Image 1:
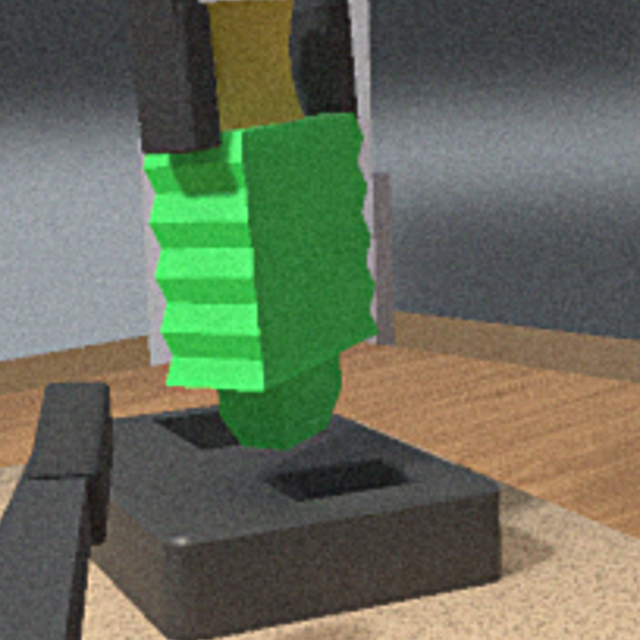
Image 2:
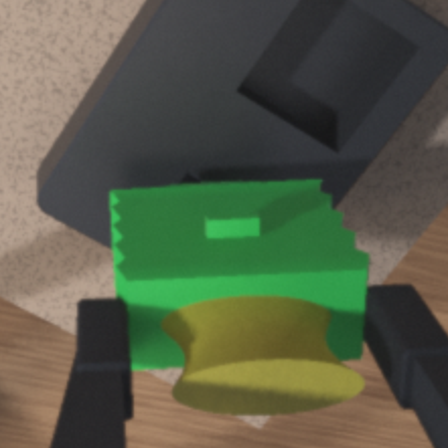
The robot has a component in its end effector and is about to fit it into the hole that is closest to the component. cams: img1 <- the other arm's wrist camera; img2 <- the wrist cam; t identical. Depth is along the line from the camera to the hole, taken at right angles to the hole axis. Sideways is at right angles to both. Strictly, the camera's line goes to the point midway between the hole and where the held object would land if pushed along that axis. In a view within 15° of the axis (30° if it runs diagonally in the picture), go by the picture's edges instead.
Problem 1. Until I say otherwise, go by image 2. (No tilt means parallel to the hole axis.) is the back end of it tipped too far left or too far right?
left
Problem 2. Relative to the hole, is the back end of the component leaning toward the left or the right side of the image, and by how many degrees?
Toward the left side, 2 degrees
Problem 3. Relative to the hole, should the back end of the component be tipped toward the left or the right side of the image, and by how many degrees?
Toward the right side, 2 degrees
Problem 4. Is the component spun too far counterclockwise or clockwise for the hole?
Counterclockwise
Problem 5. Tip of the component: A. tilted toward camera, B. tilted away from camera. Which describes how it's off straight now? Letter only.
B
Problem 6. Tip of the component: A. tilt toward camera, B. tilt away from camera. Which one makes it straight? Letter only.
A
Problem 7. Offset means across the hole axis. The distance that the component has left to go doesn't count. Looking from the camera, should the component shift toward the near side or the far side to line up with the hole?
Far side
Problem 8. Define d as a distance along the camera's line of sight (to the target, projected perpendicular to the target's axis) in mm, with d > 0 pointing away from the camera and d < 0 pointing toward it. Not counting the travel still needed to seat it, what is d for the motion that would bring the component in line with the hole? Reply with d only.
9.3
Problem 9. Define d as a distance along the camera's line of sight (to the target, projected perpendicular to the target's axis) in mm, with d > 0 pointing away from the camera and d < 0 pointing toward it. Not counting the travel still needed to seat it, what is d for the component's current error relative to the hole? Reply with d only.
-9.3
